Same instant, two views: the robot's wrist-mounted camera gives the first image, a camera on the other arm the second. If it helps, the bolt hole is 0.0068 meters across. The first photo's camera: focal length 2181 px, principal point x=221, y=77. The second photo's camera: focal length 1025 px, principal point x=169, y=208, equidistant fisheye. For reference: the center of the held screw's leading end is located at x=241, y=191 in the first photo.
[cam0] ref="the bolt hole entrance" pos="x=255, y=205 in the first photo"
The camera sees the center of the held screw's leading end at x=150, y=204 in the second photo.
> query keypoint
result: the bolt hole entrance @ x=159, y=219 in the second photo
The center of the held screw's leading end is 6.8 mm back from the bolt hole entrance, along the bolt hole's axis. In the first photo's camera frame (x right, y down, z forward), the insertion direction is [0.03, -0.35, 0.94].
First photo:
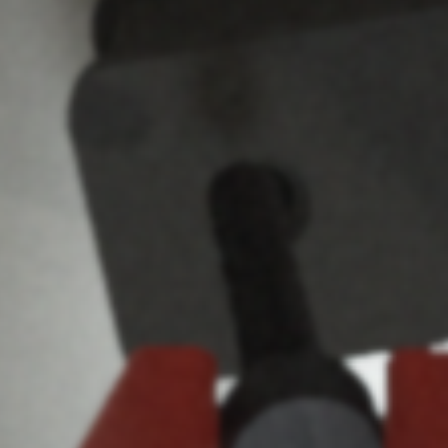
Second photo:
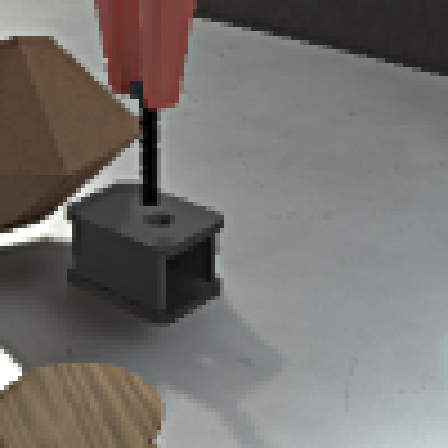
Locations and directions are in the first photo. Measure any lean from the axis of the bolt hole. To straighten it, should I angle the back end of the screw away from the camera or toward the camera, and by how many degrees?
Toward the camera, 6 degrees
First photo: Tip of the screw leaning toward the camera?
Yes
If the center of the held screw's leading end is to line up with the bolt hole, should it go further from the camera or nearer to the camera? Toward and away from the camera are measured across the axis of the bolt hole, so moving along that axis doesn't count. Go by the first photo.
Further
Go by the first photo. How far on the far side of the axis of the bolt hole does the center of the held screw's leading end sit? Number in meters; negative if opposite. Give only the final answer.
-0.0042
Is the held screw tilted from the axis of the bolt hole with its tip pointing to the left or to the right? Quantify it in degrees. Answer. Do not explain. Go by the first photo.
8° left
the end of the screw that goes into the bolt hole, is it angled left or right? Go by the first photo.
left
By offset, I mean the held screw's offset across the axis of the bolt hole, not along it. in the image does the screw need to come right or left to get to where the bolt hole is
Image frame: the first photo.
right
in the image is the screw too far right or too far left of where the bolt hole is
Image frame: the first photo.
too far left
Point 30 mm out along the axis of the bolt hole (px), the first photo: x=247, y=374
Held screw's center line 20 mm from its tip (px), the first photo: x=273, y=326
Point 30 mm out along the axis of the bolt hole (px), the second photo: x=158, y=126
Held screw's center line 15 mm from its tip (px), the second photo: x=149, y=154
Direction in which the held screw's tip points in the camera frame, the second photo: [0.01, 0.97, 0.26]
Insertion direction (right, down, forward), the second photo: [0.01, 0.90, 0.43]
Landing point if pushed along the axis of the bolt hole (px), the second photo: x=150, y=224
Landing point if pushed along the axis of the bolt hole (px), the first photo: x=243, y=159
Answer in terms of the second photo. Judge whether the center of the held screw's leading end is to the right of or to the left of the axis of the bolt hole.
Left
